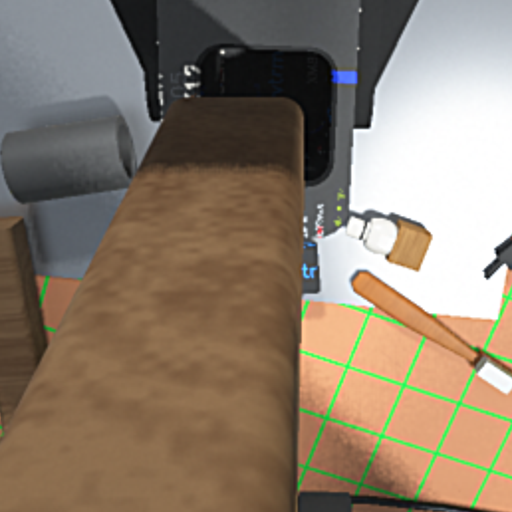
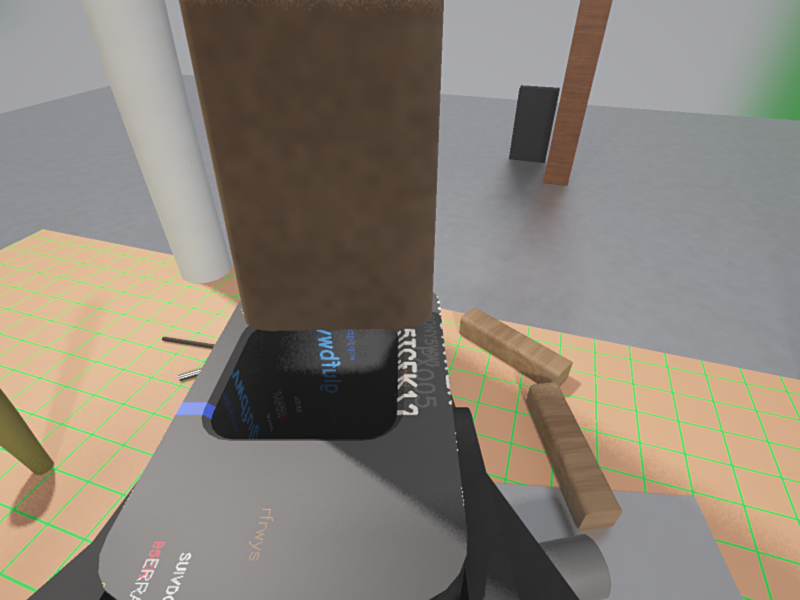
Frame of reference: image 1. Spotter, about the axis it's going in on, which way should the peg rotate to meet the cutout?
Clockwise
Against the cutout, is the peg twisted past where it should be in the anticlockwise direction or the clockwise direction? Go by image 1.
anticlockwise
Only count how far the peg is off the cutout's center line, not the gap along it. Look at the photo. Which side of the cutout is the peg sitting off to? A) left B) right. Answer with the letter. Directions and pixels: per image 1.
A
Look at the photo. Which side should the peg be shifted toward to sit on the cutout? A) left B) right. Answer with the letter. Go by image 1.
B
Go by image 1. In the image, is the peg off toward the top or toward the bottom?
Bottom
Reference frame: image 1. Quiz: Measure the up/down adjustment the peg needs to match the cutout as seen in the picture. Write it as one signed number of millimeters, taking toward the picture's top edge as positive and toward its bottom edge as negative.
+6.6 mm
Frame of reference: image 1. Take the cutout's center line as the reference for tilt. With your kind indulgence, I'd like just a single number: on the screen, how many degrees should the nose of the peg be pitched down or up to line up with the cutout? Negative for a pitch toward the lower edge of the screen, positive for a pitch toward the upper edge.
-5°
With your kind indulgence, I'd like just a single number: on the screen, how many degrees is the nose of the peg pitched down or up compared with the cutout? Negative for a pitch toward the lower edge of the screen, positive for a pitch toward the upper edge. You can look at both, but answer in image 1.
+5°
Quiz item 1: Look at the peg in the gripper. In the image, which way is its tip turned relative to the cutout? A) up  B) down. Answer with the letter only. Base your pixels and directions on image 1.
A
